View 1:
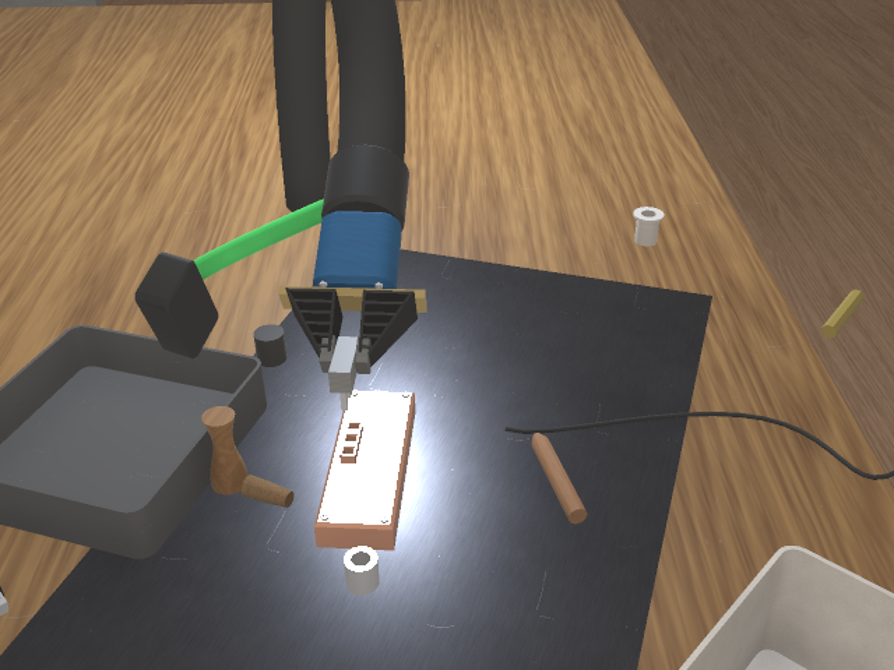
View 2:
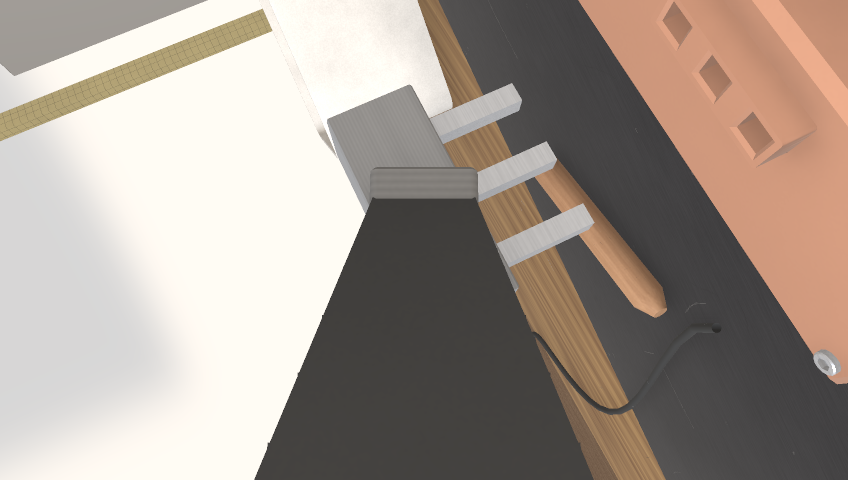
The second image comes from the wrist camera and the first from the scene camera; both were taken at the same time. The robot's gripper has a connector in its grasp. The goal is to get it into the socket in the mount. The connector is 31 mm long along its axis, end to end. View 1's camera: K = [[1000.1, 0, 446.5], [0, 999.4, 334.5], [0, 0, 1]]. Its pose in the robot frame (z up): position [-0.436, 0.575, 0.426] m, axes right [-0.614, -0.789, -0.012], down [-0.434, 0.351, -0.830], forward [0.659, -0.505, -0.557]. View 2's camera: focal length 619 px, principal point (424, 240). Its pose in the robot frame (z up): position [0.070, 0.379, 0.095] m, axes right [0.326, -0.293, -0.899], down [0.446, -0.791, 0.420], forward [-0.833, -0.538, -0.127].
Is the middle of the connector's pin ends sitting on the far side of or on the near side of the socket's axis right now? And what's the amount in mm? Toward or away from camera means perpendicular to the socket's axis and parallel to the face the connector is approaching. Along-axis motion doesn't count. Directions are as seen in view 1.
0 mm
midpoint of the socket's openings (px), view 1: (351, 437)
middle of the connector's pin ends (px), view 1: (347, 396)
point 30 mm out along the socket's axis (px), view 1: (347, 399)
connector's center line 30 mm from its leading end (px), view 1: (344, 356)
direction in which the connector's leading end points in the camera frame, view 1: [0.01, 0.83, 0.56]
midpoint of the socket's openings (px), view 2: (711, 77)
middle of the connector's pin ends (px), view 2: (549, 154)
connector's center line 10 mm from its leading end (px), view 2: (496, 179)
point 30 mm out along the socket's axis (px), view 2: (560, 147)
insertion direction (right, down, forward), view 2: [0.90, -0.42, 0.13]
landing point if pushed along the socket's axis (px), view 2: (712, 79)
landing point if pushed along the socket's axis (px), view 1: (351, 437)
